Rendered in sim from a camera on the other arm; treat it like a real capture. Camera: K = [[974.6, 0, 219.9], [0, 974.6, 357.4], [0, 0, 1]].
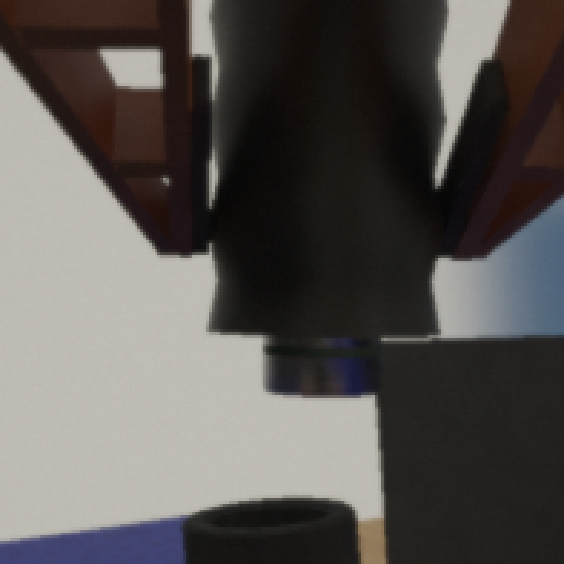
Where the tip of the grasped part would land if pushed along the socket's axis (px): [330, 507]
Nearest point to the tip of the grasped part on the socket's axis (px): [258, 397]
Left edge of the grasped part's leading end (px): [264, 391]
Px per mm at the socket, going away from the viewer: 1.9
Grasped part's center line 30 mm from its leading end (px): [326, 86]
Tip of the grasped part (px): [321, 391]
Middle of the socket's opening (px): [268, 513]
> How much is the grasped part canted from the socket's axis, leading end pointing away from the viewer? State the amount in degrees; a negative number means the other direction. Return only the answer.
2
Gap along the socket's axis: 11.6 mm
